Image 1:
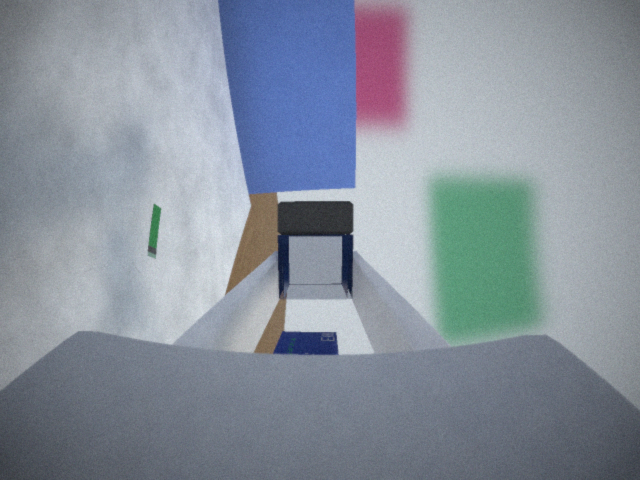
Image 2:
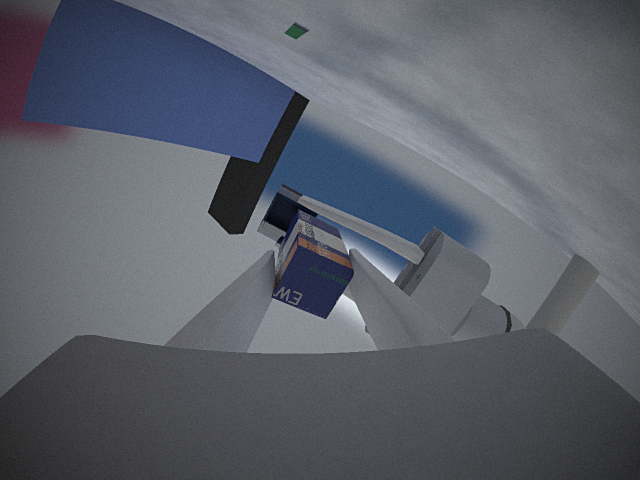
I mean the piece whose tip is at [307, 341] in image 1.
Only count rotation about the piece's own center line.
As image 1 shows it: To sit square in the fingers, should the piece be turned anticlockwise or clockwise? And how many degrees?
29° clockwise

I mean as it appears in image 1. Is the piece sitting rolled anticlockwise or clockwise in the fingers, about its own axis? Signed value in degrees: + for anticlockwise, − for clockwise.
29
